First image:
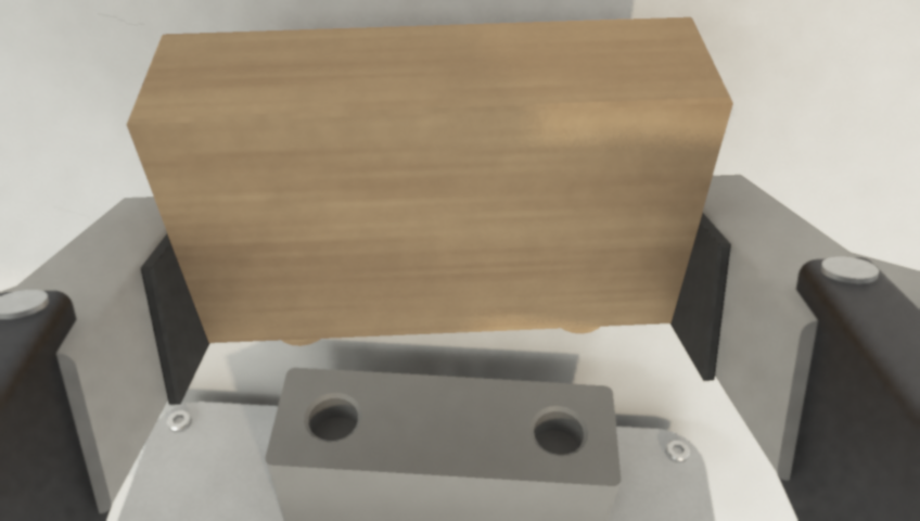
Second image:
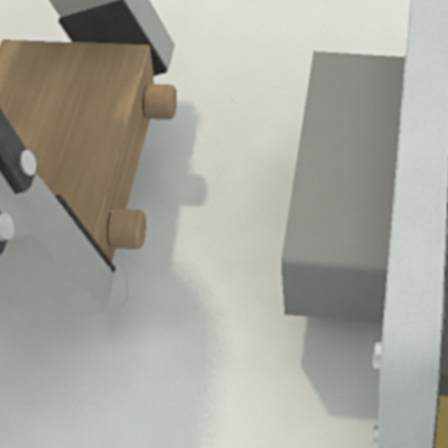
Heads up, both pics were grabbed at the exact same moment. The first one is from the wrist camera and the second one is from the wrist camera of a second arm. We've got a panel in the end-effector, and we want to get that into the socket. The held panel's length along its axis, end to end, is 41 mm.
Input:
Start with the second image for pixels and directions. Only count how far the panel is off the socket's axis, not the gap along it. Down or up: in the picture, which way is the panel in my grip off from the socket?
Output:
up
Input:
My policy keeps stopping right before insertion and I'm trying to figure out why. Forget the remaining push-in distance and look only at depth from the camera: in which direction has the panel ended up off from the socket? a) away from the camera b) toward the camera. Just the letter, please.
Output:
b
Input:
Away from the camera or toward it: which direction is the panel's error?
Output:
Toward the camera.
